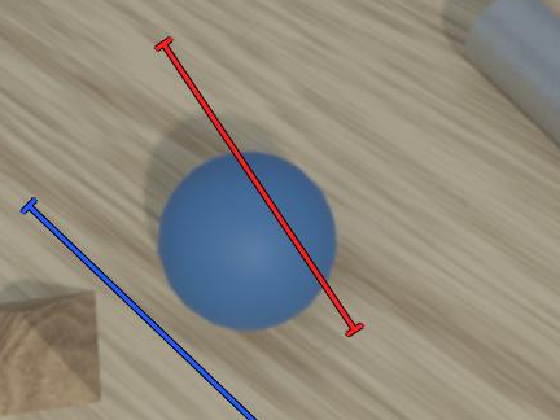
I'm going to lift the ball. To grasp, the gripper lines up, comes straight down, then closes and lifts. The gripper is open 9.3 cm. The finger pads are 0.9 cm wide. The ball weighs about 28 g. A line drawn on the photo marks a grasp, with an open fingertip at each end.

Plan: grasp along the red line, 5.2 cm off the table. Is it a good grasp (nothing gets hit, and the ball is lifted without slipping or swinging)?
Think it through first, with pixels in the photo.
Open fingertips: (163, 44) and (354, 329)
Way in: clear.
Between the pads: nothing. They close 0.8 cm short of it.
Answer: No
